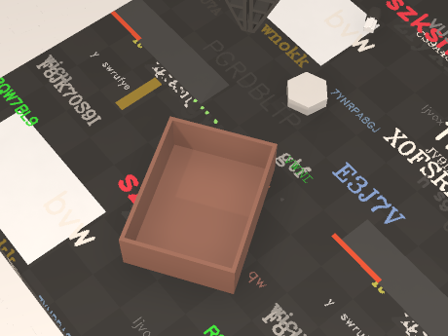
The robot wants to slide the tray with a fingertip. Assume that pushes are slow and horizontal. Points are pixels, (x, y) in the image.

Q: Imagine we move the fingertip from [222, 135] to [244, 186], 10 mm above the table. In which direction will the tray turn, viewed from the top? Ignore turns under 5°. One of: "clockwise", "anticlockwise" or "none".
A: clockwise
